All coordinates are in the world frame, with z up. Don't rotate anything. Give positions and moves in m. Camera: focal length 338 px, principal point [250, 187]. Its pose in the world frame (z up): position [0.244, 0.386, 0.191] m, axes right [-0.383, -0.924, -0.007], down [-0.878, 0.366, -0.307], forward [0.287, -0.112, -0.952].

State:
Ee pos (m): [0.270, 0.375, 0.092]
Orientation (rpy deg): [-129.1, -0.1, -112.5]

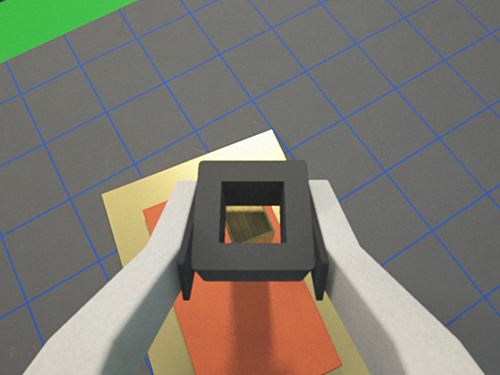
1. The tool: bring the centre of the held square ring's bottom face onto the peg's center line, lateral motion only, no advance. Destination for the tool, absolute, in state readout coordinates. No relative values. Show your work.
Now at [0.270, 0.375, 0.092]
Move by [0.006, 0.000, 0.000]
x: 0.270 + 0.006 = 0.276
y: 0.375 + 0.000 = 0.375
z: 0.092 + 0.000 = 0.092
=> [0.276, 0.375, 0.092]
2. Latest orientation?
[-129.1, -0.1, -112.5]
